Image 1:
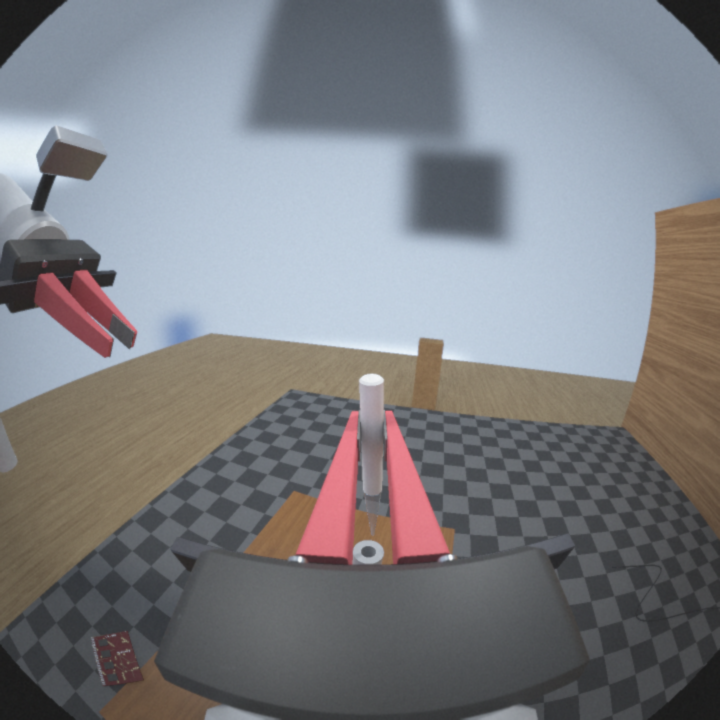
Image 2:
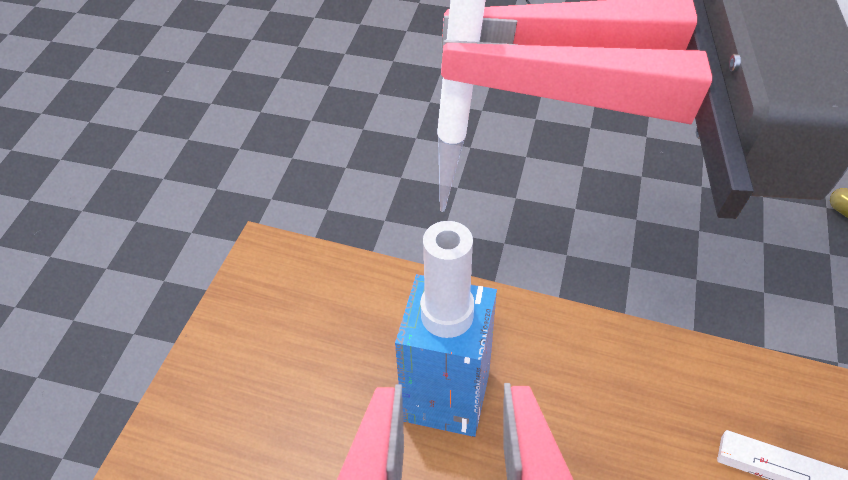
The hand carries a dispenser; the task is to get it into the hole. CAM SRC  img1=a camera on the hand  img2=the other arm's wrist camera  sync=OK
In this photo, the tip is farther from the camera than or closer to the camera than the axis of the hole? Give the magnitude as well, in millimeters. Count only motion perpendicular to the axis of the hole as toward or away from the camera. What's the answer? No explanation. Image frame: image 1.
2.5 mm farther
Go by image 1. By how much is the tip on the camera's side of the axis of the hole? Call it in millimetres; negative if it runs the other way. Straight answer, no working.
-2.5
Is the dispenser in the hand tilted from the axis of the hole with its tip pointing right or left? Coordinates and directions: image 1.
right
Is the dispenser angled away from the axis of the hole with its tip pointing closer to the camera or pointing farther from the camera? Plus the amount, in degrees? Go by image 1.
5° farther
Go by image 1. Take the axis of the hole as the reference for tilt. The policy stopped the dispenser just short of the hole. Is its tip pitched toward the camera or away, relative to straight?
Its tip is pitched away from the camera.
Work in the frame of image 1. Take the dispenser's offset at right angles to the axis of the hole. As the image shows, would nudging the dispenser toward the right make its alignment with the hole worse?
Yes
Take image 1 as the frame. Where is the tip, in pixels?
[372, 534]
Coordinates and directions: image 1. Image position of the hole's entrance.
[368, 551]
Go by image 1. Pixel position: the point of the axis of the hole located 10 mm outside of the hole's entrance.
[369, 543]
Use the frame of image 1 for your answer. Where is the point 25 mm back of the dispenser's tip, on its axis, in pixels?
[372, 512]
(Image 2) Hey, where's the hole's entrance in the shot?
[447, 239]
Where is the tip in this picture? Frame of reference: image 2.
[442, 210]
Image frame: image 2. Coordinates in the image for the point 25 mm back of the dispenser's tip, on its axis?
[447, 170]
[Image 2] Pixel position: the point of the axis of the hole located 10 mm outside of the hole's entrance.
[448, 224]
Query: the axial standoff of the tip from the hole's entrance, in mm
17.1
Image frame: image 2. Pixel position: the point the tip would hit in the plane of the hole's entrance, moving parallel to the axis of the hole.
[442, 236]
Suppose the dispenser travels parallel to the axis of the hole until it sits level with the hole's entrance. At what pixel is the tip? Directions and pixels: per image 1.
[370, 549]
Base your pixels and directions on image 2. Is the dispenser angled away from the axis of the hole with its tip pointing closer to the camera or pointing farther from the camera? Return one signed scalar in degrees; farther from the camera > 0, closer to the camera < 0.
+4
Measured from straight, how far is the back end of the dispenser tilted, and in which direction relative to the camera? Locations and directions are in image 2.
4°, toward the camera
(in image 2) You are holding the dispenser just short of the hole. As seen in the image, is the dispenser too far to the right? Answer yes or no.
No
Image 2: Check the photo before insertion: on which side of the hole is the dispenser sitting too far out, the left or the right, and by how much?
The left, 2.3 mm
